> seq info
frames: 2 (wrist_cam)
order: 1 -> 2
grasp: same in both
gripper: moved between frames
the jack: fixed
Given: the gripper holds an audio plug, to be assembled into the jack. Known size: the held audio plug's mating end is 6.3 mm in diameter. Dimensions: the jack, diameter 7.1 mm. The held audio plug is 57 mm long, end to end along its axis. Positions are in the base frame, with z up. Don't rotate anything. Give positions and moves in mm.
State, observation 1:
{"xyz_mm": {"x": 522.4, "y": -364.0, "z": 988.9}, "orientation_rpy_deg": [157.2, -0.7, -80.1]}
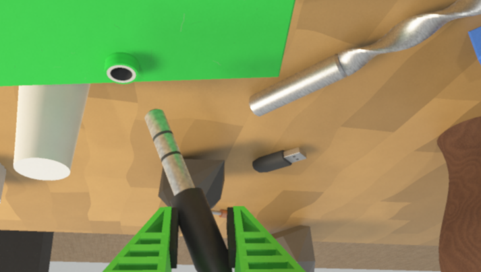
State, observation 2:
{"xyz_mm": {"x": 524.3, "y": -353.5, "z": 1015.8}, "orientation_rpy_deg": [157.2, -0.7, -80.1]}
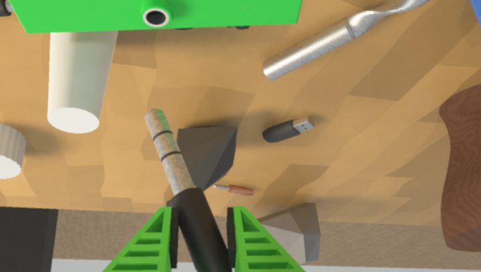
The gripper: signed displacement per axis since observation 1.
{"x": 1.9, "y": 10.5, "z": 26.9}
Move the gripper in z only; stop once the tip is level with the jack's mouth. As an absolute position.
{"x": 524.3, "y": -353.5, "z": 976.5}
